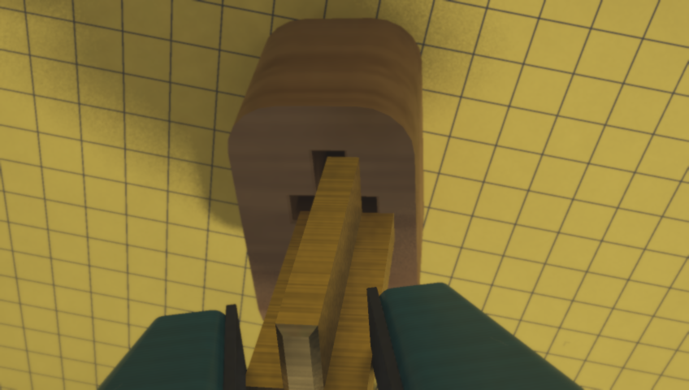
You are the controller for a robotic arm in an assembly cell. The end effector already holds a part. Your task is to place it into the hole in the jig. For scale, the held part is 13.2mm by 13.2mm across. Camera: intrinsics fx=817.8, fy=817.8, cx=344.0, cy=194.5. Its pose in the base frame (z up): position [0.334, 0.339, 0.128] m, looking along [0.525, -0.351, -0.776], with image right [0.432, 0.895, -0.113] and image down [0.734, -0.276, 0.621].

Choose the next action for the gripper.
Tilt the part's tail end 2° to the right and 7° away from the viewer, pivoting on its tip. Shift the part 2.4 mm to the left and 8.4 mm away from the viewer. Then guide it straight in.
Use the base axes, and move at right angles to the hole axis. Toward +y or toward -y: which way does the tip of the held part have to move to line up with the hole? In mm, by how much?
-y, 6.8 mm
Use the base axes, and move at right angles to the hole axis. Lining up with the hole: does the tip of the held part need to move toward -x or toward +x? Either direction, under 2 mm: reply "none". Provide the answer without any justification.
+x
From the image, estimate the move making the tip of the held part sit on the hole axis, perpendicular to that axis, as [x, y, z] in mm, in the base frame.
[5.6, -6.8, 0.0]
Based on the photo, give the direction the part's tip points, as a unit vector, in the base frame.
[0.12, -0.04, -0.99]
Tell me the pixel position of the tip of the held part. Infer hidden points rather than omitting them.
(346, 196)
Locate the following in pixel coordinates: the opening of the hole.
(331, 188)
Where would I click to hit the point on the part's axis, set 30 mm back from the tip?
(310, 339)
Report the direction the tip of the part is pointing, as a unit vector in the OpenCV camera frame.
[0.13, -0.52, 0.85]
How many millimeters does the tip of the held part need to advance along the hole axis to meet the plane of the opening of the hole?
11.4 mm
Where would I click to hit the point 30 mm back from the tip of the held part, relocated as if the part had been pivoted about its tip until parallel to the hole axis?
(316, 364)
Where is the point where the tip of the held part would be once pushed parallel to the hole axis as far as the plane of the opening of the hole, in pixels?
(355, 148)
